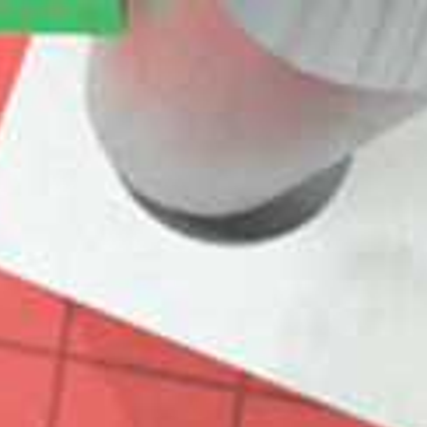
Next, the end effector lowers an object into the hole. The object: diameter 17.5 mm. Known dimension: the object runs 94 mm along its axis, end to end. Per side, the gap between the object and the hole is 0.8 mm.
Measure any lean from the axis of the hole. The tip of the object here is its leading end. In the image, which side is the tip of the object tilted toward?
Left
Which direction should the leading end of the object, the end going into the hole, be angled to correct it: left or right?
right
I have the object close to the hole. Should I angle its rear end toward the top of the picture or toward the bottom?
Bottom
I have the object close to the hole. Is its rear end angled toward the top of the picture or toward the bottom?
Top
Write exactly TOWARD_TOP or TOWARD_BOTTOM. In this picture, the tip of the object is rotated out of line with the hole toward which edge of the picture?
TOWARD_BOTTOM
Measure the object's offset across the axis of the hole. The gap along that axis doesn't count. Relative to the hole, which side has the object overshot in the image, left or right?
Left
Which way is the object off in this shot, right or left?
It's off to the left.
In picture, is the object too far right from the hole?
No
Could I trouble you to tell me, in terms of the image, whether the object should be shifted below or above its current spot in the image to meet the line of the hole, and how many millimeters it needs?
Below, 1.7 mm
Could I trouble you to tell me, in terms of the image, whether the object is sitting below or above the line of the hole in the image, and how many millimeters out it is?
Above, 1.7 mm
